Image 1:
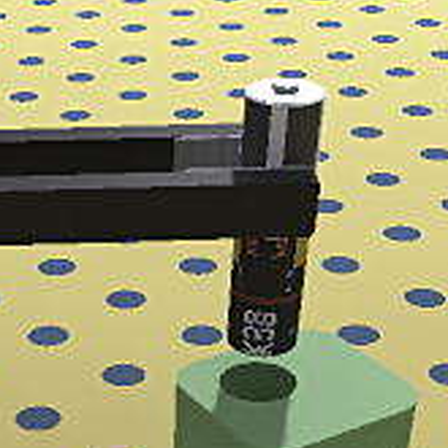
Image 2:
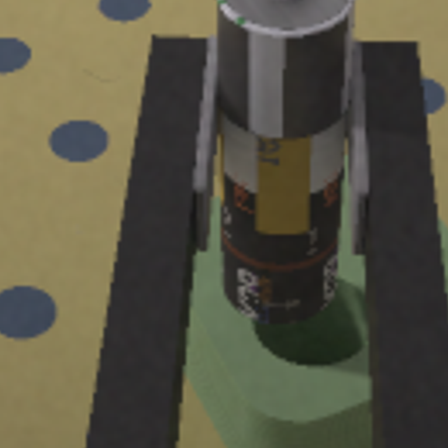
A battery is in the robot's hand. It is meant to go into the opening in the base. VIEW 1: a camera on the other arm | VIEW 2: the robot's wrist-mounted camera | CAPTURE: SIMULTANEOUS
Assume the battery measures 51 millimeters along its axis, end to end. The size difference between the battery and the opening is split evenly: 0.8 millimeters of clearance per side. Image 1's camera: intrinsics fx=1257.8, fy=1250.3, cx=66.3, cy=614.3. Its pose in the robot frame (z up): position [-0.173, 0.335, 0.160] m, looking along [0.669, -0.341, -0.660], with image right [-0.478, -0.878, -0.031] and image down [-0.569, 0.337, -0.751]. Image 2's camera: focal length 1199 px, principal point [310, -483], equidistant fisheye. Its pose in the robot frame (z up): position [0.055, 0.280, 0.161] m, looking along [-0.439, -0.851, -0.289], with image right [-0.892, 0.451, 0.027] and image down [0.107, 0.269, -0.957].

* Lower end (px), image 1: [261, 340]
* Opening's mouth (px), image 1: [257, 381]
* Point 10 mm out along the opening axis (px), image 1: [261, 338]
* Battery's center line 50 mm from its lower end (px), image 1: [285, 90]
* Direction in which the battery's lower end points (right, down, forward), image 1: [0.02, 0.75, 0.66]
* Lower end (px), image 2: [279, 283]
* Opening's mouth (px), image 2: [313, 318]
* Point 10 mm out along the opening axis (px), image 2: [315, 275]
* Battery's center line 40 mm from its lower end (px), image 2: [284, 60]
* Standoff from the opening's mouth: 6.9 mm
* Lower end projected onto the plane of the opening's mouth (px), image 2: [278, 312]
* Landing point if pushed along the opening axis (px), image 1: [259, 370]

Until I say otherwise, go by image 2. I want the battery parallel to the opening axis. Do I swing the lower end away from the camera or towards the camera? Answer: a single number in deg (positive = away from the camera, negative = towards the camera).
1

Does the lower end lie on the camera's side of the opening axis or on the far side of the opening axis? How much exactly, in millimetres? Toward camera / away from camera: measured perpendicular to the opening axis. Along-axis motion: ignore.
Far side, 0.8 mm
